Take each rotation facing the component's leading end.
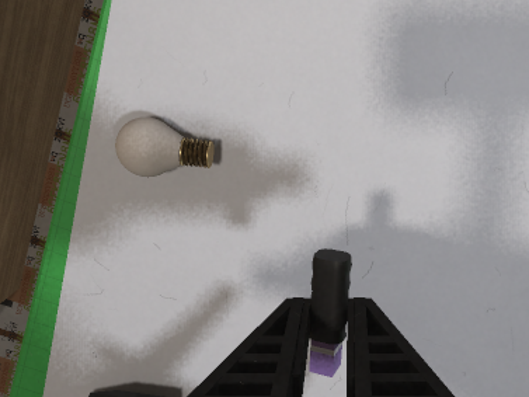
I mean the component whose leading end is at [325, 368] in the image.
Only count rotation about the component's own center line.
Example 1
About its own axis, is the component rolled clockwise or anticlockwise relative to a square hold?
anticlockwise
